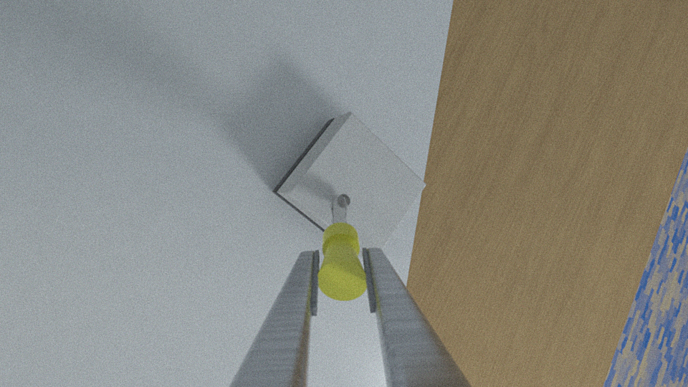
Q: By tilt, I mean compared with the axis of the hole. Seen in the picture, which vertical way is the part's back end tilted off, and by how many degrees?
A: Down, 26.5°
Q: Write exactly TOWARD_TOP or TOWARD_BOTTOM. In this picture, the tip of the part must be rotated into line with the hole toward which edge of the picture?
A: TOWARD_BOTTOM
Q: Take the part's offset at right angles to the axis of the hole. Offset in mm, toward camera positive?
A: 5 mm
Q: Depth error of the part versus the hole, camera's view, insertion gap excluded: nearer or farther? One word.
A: nearer
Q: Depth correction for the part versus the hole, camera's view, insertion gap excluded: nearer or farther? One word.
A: farther
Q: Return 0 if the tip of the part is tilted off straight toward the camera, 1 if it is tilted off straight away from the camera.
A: 1
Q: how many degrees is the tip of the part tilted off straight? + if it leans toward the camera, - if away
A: -16.6°
